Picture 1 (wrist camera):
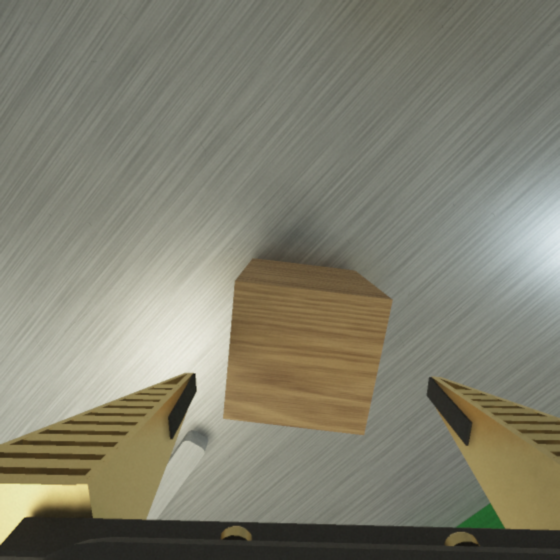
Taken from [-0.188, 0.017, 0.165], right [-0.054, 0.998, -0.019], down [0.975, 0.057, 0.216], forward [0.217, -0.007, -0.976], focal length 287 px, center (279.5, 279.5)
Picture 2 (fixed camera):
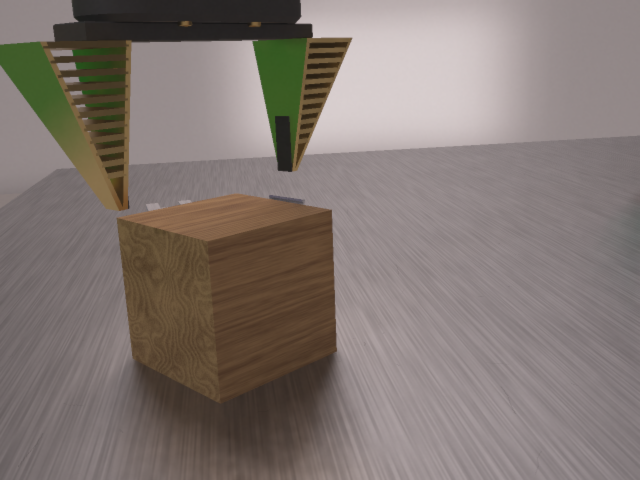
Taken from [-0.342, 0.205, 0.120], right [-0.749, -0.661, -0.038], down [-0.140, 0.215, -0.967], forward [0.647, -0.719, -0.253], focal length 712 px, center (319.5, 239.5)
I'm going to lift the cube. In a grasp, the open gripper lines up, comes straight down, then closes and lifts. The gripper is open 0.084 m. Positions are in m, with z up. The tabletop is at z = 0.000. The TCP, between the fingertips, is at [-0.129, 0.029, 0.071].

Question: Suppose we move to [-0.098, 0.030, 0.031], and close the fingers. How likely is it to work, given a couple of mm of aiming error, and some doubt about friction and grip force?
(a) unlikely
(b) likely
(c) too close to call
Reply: b

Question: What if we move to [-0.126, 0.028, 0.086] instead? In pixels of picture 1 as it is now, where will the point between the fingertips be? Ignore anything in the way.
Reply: [311, 420]

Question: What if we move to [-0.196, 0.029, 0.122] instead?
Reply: [381, 162]

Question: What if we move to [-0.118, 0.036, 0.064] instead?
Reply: [324, 398]
